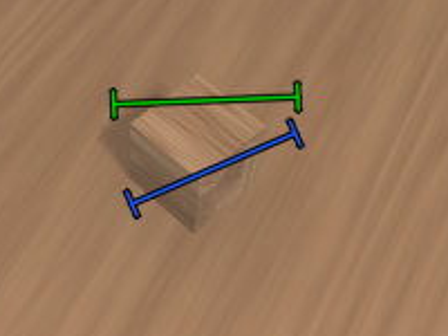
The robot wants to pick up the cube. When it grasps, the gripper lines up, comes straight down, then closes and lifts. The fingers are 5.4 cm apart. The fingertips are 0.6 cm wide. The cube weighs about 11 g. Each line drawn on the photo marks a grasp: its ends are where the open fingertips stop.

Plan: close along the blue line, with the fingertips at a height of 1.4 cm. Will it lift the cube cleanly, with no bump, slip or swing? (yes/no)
yes
